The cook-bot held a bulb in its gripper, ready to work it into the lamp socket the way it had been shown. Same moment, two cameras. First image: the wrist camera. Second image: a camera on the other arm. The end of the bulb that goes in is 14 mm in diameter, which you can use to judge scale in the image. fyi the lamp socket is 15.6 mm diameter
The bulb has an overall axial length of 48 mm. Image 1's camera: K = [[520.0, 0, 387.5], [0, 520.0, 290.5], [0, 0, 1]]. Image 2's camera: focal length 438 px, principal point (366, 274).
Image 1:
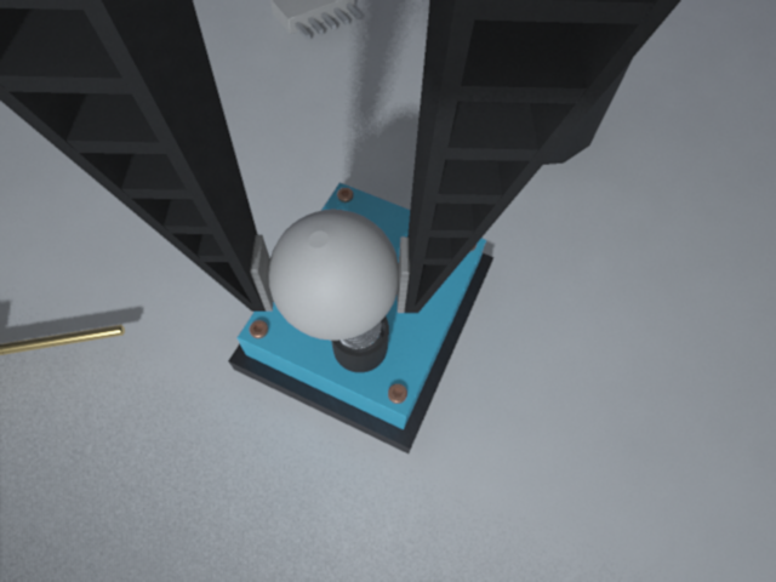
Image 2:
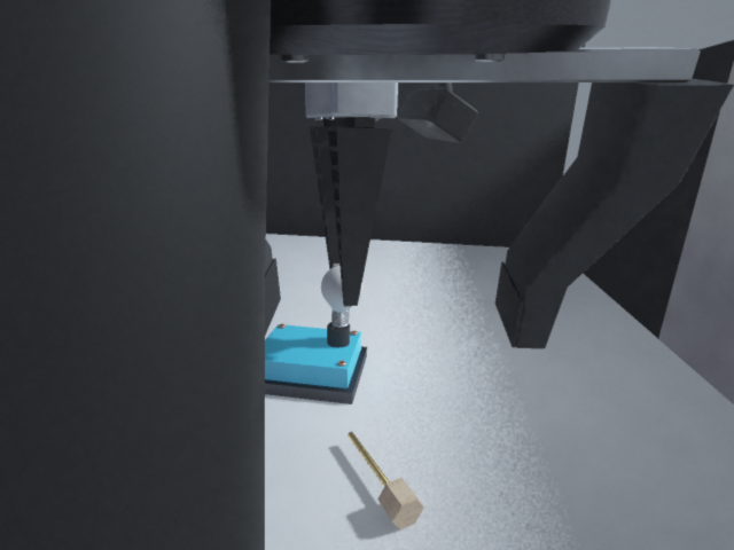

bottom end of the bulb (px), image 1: (359, 328)
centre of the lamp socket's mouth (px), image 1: (359, 328)
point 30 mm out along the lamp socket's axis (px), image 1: (357, 280)
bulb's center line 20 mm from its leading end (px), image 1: (345, 297)
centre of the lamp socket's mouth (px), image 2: (338, 325)
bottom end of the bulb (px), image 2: (340, 322)
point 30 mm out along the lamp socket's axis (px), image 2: (339, 289)
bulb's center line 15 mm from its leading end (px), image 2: (340, 306)
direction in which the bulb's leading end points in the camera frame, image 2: [-0.08, 0.88, 0.47]
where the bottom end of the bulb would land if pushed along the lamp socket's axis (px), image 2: (340, 325)
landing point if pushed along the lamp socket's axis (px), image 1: (359, 331)
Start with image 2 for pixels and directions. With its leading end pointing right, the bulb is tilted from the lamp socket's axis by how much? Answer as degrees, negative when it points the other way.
-2
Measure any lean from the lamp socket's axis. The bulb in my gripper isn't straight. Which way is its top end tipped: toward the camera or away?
Toward the camera.
